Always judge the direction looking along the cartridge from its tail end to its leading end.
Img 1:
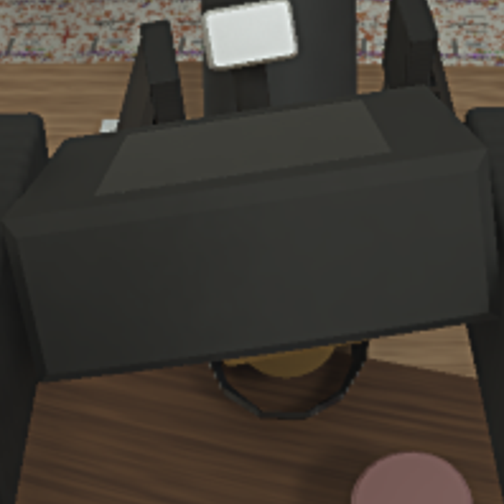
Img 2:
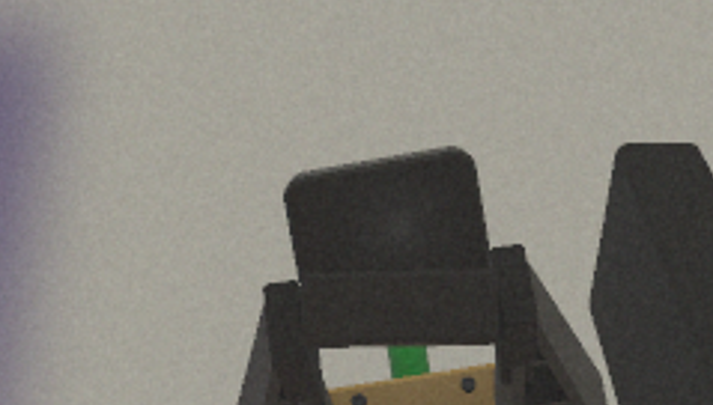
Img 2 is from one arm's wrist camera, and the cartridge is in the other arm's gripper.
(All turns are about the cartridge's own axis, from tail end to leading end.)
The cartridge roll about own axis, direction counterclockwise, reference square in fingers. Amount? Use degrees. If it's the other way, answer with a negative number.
8
